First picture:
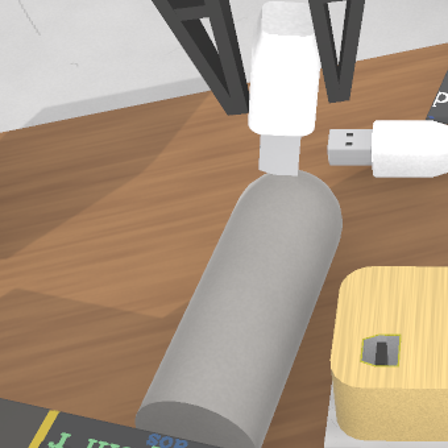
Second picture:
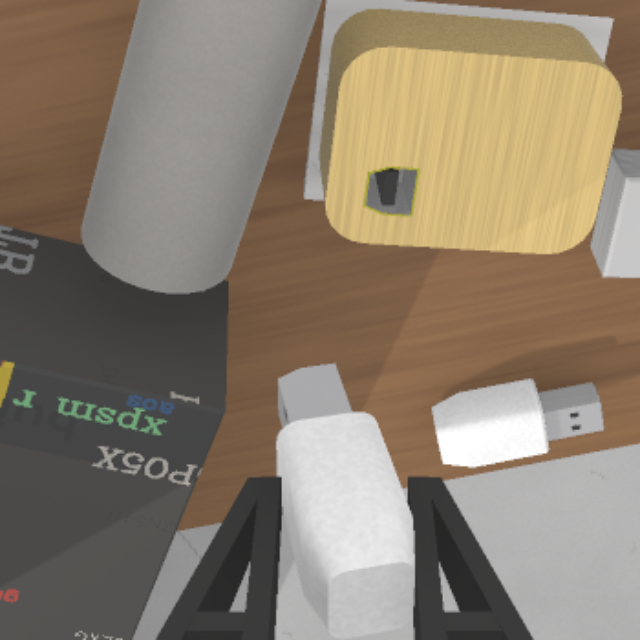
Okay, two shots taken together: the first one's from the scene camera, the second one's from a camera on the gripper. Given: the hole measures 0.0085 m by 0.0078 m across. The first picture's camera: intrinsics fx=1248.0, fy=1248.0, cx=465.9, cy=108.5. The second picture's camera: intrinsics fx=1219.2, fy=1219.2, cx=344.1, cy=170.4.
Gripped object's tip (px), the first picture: (278,161)
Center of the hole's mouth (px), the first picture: (380,350)
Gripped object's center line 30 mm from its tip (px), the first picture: (287,36)
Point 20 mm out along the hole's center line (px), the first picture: (376,286)
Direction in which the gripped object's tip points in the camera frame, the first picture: [-0.15, 0.76, 0.64]
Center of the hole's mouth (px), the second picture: (390,191)
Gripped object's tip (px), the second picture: (306,391)
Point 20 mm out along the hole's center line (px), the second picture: (405,252)
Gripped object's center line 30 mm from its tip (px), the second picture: (362,571)
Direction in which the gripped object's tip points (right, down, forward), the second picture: [-0.22, -0.48, 0.85]
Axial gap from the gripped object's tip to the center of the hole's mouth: 55.0 mm
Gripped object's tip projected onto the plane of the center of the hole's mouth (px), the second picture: (290,188)
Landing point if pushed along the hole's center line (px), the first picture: (303,352)
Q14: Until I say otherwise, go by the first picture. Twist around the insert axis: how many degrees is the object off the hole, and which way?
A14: 6°, counterclockwise
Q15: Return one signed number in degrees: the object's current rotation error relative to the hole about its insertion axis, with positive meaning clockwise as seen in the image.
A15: -6
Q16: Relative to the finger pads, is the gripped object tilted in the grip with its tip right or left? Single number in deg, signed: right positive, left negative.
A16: -13
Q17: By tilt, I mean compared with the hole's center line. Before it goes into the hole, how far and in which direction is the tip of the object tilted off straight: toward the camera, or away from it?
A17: 3° away from the camera
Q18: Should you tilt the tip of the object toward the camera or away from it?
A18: toward
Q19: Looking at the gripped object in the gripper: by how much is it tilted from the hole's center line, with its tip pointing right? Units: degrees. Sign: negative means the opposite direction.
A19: -8
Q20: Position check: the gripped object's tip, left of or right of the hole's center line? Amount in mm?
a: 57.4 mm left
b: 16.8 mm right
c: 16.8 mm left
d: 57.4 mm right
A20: c
